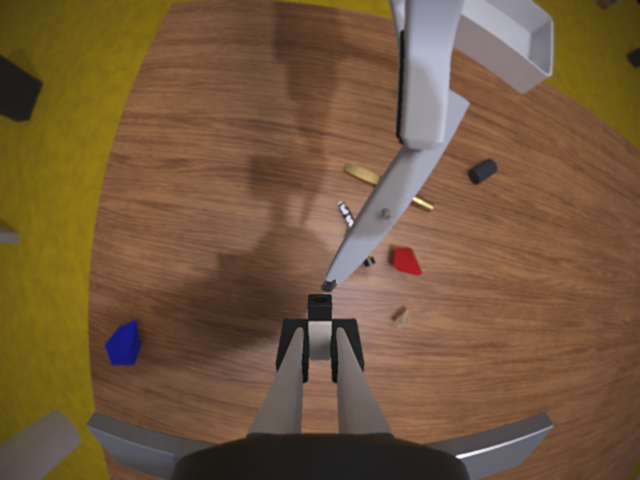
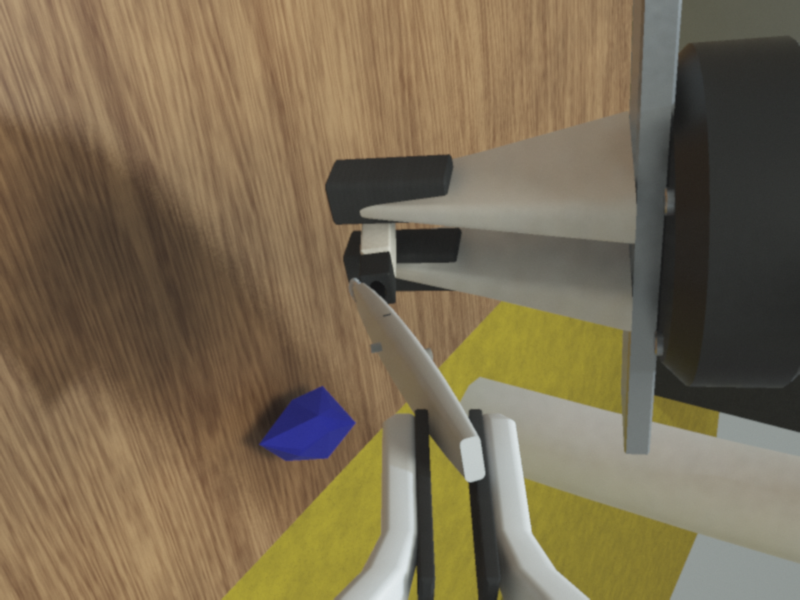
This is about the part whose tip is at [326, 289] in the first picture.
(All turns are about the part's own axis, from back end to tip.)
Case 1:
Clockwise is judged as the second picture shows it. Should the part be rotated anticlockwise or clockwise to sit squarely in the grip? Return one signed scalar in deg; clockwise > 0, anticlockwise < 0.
10
